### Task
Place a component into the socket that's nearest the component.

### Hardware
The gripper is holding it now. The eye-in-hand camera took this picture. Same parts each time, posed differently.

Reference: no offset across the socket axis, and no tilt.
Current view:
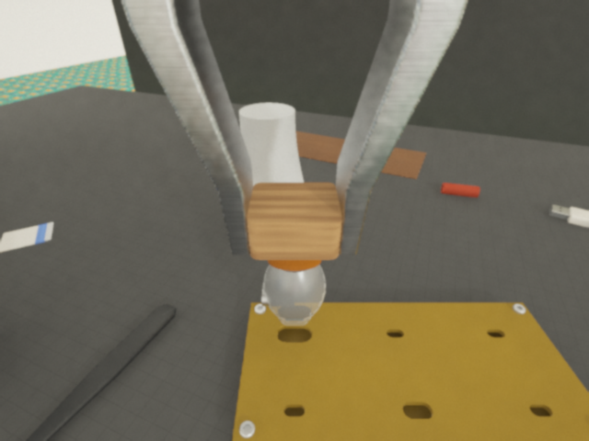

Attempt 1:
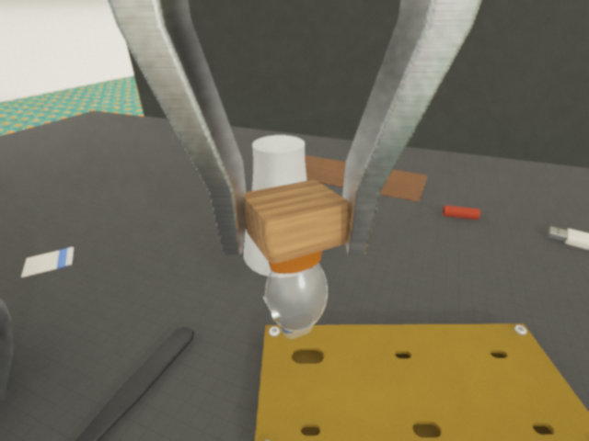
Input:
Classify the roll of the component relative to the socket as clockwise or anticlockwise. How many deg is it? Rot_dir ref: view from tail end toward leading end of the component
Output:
25° anticlockwise
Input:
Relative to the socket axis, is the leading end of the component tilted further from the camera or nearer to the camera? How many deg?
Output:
5° nearer
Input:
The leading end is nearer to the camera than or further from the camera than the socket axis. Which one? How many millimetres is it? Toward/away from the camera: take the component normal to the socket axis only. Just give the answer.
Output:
8 mm nearer
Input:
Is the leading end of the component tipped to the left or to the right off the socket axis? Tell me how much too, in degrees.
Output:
1° right
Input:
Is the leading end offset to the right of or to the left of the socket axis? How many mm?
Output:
5 mm left
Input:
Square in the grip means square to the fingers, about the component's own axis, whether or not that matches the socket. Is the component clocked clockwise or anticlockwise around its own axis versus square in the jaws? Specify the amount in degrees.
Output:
25° anticlockwise
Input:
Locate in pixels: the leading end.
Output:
[297, 331]
